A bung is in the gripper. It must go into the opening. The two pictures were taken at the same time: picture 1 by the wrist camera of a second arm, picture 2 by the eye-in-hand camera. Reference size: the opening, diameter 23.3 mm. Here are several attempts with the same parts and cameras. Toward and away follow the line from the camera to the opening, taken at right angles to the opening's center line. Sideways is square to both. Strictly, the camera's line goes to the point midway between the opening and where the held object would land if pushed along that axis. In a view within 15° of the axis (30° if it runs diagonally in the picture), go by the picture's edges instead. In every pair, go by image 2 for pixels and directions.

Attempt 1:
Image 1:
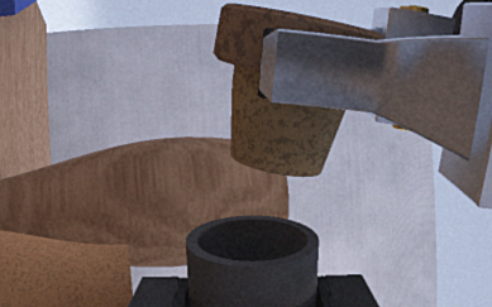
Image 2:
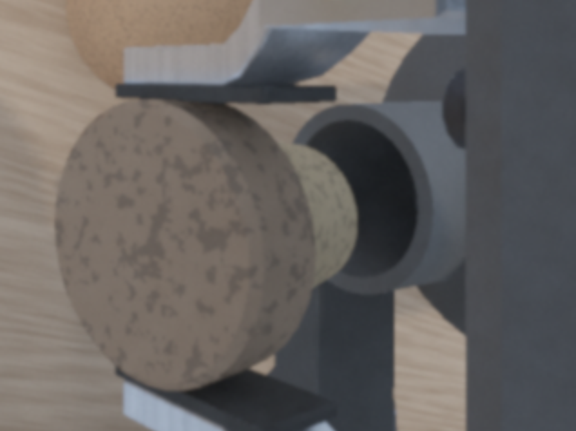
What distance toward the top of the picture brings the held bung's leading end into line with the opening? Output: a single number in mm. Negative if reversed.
1

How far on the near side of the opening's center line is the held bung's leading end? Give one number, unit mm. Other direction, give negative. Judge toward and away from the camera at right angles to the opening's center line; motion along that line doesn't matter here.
5

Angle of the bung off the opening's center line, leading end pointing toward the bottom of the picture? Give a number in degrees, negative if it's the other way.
-2
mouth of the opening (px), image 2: [350, 197]

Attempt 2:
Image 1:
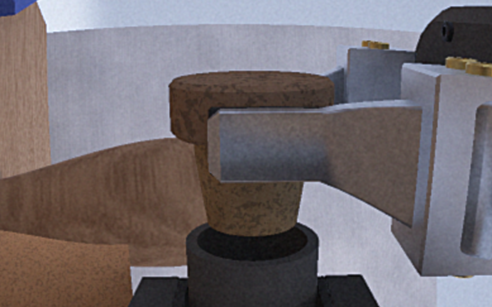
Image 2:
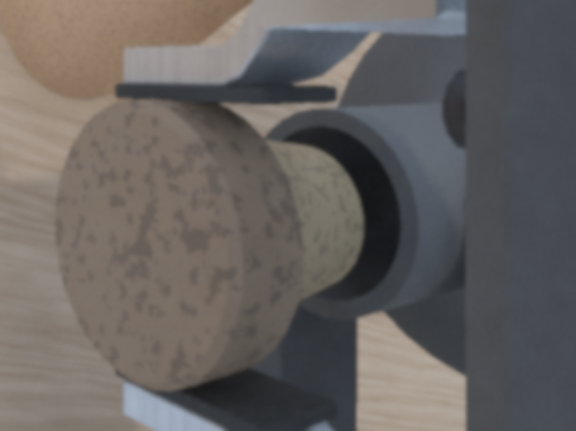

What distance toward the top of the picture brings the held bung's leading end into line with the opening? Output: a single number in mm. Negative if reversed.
0

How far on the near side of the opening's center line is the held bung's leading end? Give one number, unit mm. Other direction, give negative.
0

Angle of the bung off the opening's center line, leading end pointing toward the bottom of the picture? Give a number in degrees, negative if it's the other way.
0
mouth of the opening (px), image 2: [323, 212]

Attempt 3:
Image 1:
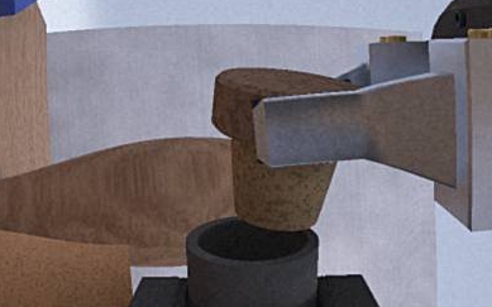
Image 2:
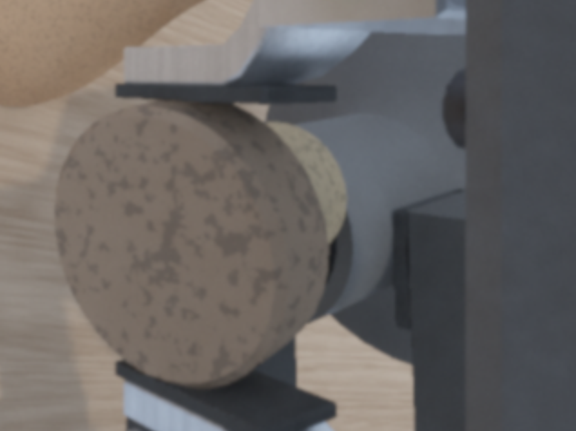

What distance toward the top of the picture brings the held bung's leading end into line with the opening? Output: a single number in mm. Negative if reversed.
-5

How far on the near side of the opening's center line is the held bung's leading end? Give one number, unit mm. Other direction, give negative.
7

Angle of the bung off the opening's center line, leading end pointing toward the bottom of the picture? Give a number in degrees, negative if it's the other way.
-6
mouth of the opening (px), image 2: [264, 229]

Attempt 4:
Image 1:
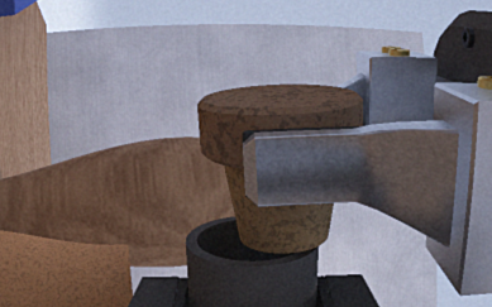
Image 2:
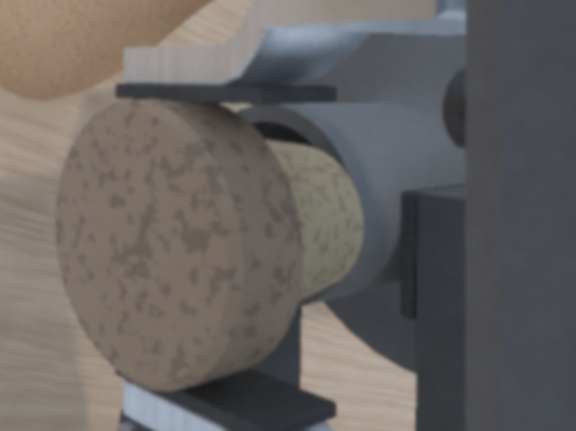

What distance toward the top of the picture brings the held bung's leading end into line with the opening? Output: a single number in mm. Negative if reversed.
2

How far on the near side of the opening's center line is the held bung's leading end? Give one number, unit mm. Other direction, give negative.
6

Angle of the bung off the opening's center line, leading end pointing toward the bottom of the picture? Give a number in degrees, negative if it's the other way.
0
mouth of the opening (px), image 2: [266, 205]
